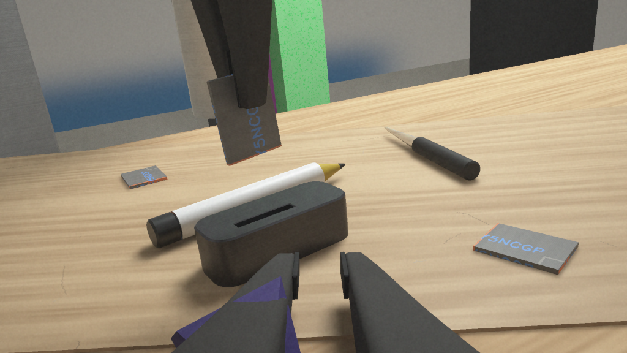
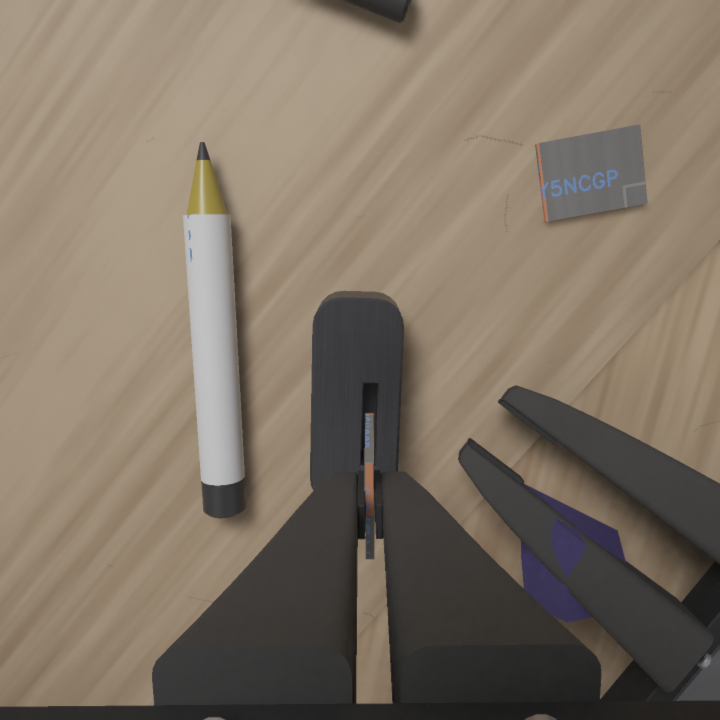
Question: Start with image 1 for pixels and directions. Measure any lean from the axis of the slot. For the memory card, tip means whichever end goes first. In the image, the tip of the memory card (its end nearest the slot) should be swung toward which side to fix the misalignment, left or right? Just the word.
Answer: left
